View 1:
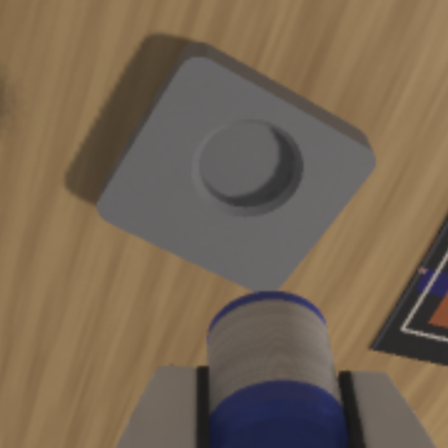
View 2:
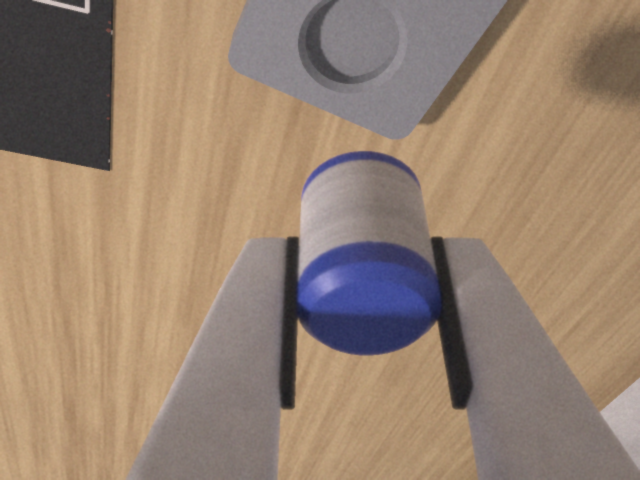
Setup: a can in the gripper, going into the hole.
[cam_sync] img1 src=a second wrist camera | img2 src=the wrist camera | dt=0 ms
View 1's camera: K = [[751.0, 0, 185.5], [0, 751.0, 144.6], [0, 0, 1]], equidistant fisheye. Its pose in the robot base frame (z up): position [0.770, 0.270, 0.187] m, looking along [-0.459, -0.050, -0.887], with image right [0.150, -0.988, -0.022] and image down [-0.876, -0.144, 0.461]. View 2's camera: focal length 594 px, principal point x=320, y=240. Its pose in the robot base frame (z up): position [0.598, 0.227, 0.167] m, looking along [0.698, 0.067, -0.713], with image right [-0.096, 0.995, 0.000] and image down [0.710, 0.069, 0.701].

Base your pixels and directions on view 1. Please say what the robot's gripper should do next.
It's lined up and straight, so slide it straight in.
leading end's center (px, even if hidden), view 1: x=266, y=330
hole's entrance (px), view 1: x=247, y=169
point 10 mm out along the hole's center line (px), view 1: x=249, y=188
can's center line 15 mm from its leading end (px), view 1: x=272, y=384
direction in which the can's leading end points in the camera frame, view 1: [0.02, -0.46, 0.89]
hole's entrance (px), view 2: x=352, y=45
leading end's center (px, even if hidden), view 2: x=360, y=193
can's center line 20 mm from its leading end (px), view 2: x=365, y=266
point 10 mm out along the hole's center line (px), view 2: x=354, y=62
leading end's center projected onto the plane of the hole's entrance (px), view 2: x=349, y=43
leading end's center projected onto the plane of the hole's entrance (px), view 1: x=250, y=171
